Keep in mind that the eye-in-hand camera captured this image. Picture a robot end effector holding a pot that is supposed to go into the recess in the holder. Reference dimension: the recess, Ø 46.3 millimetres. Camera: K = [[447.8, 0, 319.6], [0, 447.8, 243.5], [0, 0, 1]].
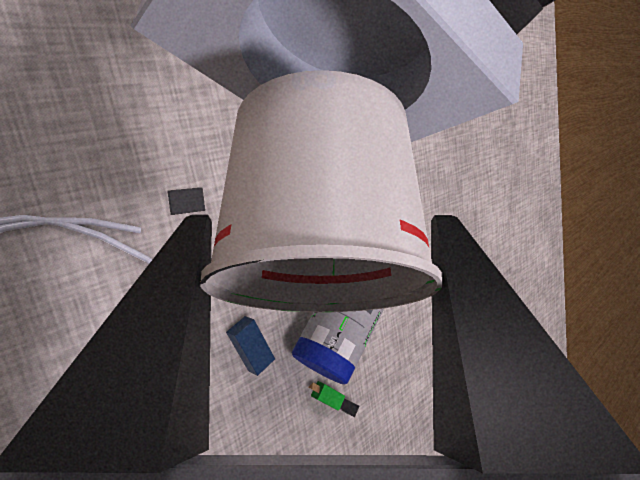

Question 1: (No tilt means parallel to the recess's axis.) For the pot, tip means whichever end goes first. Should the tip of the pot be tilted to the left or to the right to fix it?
The tip should be tilted to the right.
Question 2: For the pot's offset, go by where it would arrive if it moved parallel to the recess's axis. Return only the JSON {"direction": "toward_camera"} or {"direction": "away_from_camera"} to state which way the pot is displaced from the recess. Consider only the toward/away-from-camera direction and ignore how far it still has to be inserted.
{"direction": "away_from_camera"}
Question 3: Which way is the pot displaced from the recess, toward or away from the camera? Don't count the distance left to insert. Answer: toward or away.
away
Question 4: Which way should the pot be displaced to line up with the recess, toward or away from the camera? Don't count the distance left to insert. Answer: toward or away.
toward
